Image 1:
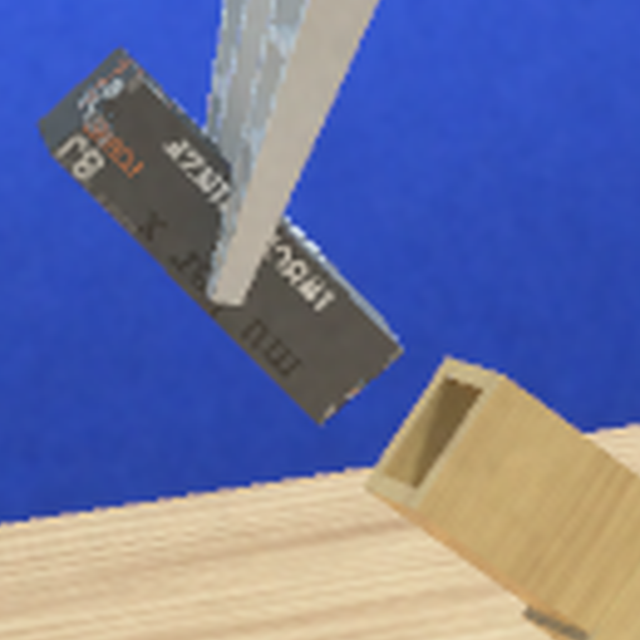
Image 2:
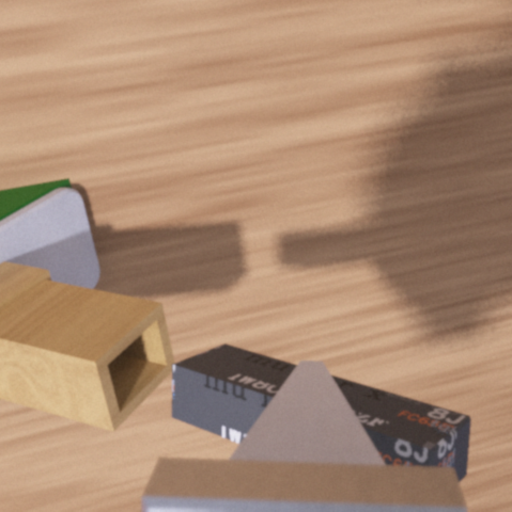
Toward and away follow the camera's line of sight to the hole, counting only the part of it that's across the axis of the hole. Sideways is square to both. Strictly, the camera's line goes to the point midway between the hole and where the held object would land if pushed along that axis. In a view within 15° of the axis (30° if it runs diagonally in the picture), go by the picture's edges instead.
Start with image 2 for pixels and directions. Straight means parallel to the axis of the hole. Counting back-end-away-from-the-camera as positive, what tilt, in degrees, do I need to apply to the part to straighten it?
7.9 degrees
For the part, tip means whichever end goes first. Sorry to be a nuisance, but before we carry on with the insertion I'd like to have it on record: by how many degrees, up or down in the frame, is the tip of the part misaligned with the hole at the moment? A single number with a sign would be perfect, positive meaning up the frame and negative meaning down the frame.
+3.8°
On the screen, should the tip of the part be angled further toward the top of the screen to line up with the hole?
No
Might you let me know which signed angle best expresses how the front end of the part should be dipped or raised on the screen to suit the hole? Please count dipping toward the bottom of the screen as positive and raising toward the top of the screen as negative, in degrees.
+3.8°
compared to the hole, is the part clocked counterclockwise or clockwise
clockwise
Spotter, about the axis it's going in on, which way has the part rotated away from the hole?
Clockwise
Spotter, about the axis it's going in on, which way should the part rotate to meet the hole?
Counterclockwise
